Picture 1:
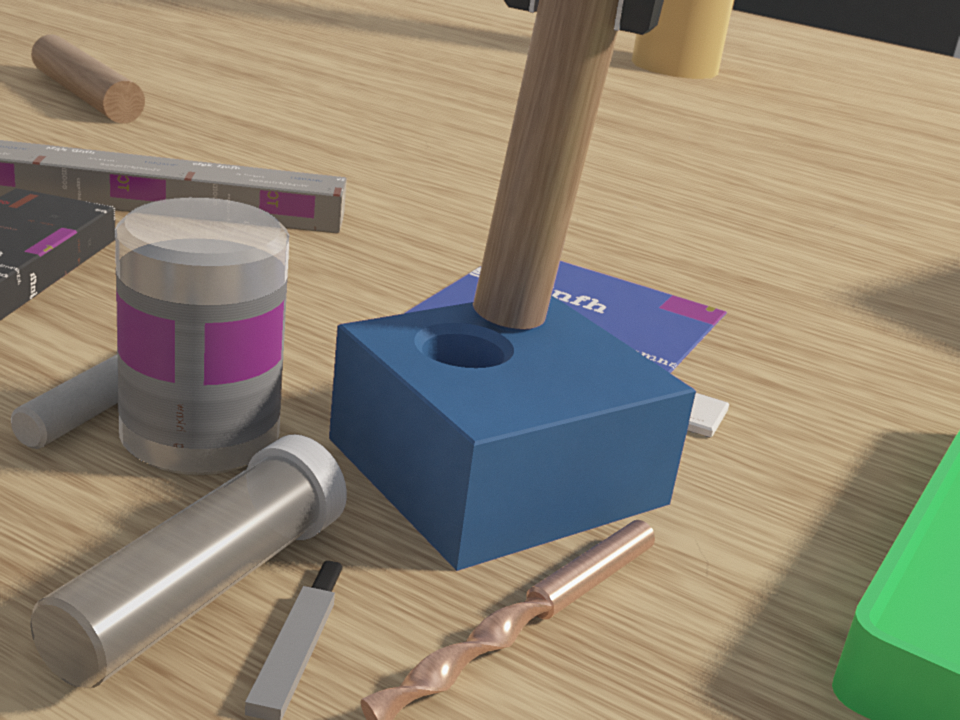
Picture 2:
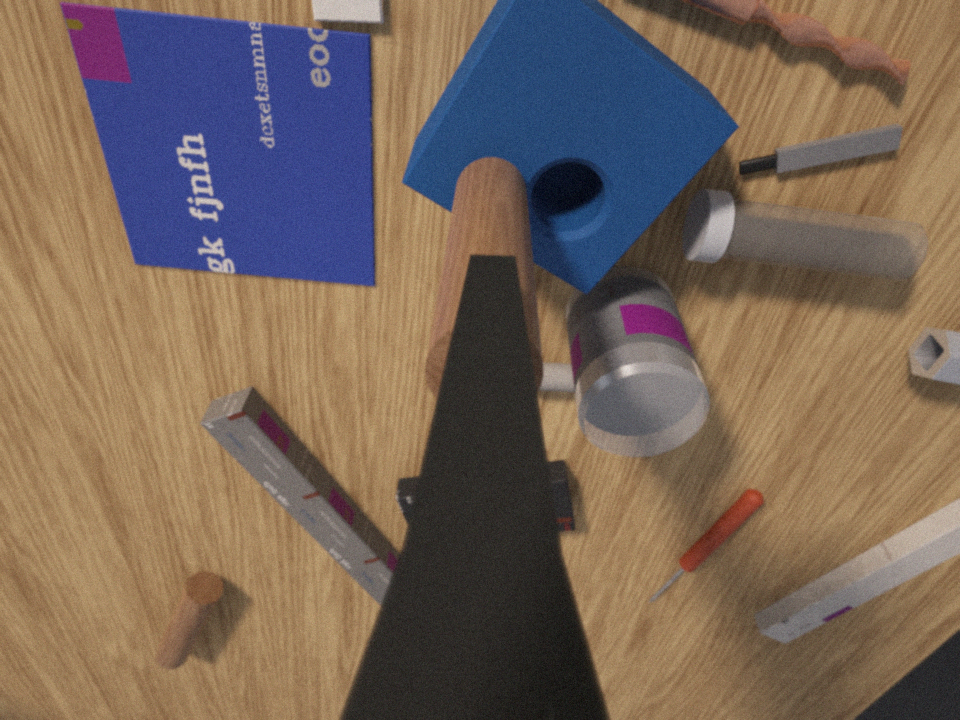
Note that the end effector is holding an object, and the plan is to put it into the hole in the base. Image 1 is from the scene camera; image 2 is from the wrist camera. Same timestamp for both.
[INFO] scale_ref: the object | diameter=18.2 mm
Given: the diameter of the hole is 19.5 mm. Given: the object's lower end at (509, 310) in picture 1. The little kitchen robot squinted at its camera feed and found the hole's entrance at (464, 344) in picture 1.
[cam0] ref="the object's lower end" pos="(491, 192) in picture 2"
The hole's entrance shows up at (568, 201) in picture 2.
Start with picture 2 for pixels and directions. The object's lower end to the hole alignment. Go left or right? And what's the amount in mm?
Right, 20 mm
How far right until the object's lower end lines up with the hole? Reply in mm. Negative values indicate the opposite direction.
20
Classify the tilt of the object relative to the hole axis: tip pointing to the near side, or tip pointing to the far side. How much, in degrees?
Far side, 5 deg
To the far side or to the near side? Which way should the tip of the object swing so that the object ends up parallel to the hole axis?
Near side
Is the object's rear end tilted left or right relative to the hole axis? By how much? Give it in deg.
Right, 1 deg
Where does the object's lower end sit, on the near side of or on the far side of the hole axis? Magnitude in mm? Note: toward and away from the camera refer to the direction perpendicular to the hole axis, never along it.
Near side, 5 mm
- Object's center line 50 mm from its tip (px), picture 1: (555, 116)
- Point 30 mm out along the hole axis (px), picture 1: (479, 223)
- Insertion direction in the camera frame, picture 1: [-0.12, 0.89, 0.45]
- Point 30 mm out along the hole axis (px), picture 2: (578, 258)
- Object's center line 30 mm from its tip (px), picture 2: (489, 239)
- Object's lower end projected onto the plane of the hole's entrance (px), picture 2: (491, 189)
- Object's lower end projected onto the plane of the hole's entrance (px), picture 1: (508, 318)
